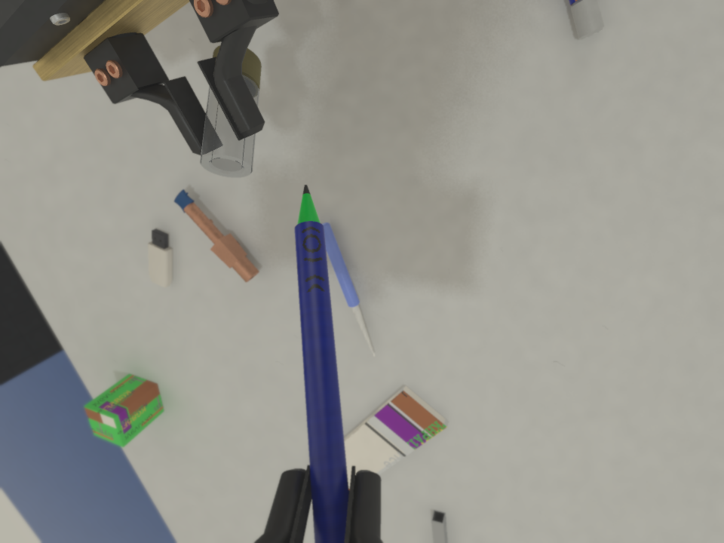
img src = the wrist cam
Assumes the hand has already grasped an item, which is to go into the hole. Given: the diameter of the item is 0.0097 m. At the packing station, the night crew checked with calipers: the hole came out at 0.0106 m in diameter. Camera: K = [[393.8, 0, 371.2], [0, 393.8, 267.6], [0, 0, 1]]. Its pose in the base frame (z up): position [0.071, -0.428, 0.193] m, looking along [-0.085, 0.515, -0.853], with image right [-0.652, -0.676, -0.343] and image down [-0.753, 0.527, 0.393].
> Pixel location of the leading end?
(305, 185)

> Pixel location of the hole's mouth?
(226, 166)

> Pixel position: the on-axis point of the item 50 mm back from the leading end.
(317, 326)

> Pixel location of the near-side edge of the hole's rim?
(225, 159)

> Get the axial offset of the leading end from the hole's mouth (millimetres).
8.7 mm

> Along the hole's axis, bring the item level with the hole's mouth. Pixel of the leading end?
(307, 162)

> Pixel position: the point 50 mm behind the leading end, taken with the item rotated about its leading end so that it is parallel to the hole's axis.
(297, 331)

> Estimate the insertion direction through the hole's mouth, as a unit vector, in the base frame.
[0.71, -0.41, -0.58]

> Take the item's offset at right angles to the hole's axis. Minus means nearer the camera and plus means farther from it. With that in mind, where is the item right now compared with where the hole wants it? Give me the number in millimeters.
-12.4 mm

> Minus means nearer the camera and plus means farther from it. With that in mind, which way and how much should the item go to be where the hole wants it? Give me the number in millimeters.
+12.4 mm

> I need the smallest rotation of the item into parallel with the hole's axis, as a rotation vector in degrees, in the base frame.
[-8, -1, -9]

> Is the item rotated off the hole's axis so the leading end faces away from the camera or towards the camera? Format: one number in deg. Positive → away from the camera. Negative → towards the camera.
11

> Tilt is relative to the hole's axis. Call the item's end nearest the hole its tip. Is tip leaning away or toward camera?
away

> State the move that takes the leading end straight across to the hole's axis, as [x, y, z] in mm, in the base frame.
[18.7, 22.4, 6.9]
